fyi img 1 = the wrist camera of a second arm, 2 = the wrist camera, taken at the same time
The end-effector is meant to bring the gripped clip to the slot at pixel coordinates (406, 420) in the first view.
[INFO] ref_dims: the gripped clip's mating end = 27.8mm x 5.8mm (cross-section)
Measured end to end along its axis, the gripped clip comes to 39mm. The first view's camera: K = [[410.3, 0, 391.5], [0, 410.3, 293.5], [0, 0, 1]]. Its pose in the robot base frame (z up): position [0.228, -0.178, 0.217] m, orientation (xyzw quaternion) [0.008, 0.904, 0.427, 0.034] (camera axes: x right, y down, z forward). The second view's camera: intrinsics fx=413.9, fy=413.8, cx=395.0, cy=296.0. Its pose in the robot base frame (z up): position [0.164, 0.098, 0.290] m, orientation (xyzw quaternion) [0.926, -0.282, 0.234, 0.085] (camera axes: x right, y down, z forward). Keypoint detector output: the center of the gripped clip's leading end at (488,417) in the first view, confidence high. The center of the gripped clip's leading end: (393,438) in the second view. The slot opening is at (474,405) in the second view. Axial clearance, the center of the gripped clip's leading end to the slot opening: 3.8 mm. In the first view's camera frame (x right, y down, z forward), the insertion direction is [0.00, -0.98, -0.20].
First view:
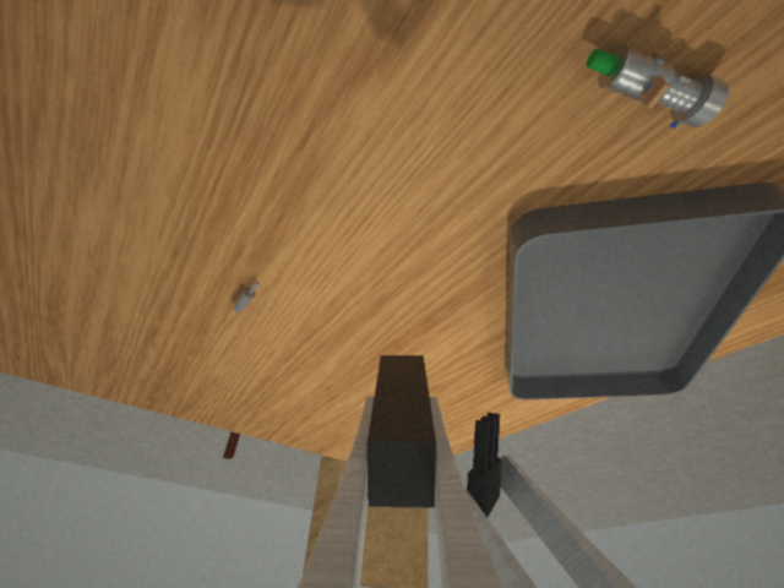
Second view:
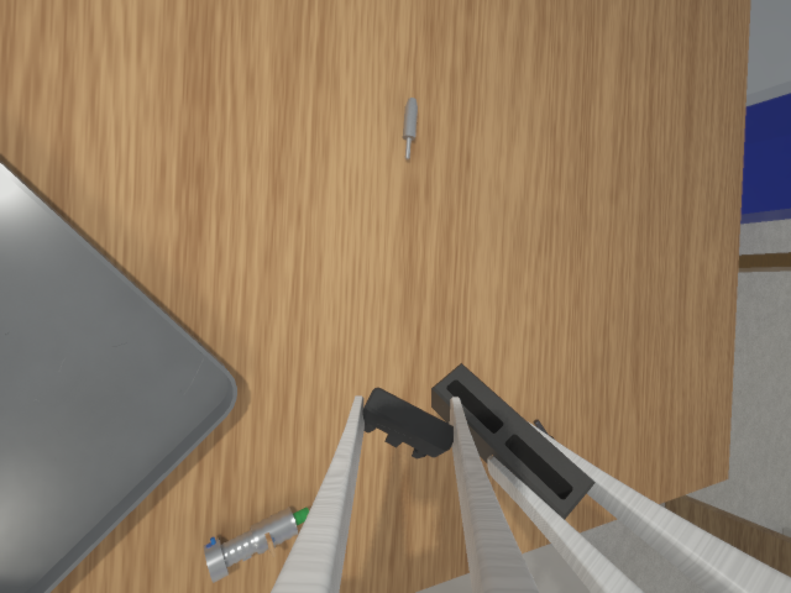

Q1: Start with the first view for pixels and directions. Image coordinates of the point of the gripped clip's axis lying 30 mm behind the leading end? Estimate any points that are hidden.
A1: (484,486)

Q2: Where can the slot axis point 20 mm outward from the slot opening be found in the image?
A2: (405,463)

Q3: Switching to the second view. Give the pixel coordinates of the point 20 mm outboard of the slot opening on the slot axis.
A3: (478,384)

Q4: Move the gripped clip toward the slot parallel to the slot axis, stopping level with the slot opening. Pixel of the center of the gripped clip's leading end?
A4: (393,441)

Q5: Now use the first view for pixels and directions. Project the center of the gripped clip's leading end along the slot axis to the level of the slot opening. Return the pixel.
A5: (488,409)

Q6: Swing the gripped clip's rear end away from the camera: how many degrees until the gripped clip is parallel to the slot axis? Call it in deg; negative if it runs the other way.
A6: 17

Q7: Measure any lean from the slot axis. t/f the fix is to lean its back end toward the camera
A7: false

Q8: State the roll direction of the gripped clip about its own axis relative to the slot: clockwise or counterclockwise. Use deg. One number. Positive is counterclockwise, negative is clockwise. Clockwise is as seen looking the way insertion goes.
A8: 25

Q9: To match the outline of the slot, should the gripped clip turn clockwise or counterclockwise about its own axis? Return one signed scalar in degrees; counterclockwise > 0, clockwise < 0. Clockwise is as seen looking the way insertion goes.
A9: -25

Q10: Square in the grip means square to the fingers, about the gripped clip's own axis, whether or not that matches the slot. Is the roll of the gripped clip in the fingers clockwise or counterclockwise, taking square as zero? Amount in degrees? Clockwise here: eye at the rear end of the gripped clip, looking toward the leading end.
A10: Clockwise, 24 degrees

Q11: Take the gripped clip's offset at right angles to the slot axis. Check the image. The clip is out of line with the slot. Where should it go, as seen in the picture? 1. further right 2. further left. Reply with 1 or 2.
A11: 2

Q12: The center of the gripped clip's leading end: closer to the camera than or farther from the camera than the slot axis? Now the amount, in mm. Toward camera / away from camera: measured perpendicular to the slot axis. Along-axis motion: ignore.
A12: Farther, 15.8 mm

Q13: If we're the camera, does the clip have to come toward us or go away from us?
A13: toward us

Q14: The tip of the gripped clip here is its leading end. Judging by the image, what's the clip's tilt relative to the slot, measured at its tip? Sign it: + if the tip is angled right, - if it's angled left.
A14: 2°

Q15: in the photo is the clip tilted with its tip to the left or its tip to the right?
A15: right

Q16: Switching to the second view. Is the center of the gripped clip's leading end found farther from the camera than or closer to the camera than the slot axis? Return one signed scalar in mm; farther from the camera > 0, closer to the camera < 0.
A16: -17.6
